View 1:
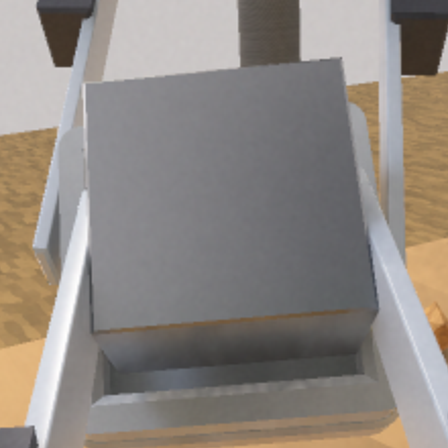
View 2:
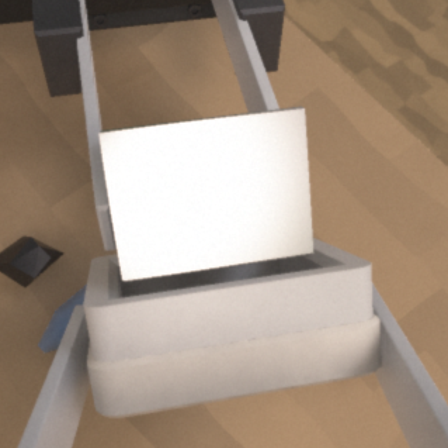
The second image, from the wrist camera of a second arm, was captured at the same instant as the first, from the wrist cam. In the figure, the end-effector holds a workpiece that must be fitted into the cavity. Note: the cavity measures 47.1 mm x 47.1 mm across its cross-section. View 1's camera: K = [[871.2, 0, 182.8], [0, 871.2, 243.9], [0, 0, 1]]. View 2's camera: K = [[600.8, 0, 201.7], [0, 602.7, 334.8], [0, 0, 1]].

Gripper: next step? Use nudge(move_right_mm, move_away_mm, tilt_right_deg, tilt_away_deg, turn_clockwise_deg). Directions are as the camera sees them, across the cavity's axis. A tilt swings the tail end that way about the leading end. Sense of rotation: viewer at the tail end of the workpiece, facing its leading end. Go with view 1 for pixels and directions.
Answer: nudge(-1.0, -0.2, 0, 0, 0)
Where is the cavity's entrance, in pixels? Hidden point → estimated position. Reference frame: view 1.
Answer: (221, 258)
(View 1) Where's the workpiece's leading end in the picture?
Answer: (227, 253)
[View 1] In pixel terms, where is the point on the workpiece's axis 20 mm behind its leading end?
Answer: (224, 214)
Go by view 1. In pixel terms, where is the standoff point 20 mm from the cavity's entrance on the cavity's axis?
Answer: (218, 220)
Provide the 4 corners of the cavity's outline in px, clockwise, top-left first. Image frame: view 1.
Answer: (93, 156), (332, 133), (365, 372), (102, 393)
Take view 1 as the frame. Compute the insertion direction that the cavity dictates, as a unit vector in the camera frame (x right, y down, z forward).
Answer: [0.07, 0.33, 0.94]
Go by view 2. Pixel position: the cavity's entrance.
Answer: (210, 260)
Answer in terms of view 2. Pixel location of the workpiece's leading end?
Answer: (205, 253)
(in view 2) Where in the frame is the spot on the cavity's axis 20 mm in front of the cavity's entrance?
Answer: (201, 178)
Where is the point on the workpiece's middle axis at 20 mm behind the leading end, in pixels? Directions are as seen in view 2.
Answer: (195, 169)
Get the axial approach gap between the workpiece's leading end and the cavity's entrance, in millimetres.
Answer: 2 mm
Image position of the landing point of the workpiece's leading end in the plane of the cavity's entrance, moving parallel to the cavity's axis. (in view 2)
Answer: (206, 261)
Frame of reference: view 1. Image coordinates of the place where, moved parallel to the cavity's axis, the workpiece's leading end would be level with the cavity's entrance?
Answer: (227, 256)
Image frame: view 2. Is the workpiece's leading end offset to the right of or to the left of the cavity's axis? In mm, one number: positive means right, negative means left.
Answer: -1
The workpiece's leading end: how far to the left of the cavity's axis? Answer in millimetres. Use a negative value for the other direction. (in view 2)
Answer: +1
